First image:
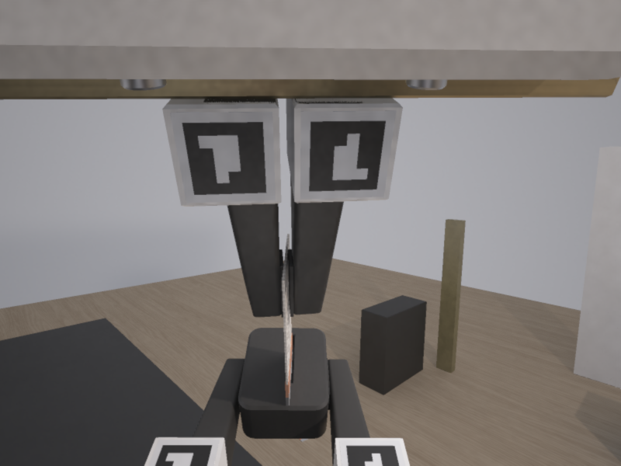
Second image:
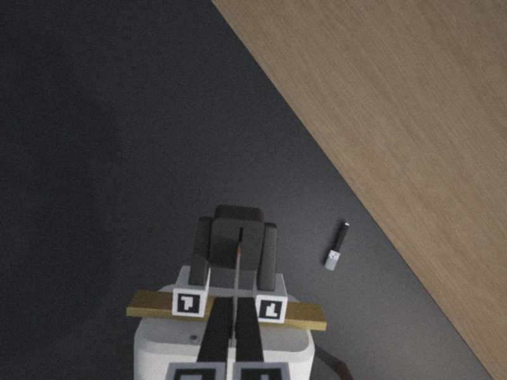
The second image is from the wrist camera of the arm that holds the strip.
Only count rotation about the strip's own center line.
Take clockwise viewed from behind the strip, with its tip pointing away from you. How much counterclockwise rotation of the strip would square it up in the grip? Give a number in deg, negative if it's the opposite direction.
7
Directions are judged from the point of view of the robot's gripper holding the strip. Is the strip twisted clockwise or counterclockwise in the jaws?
Clockwise
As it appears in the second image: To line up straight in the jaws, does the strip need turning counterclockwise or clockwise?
Counterclockwise
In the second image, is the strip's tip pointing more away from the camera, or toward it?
Away
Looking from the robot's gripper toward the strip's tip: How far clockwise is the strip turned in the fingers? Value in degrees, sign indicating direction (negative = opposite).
7
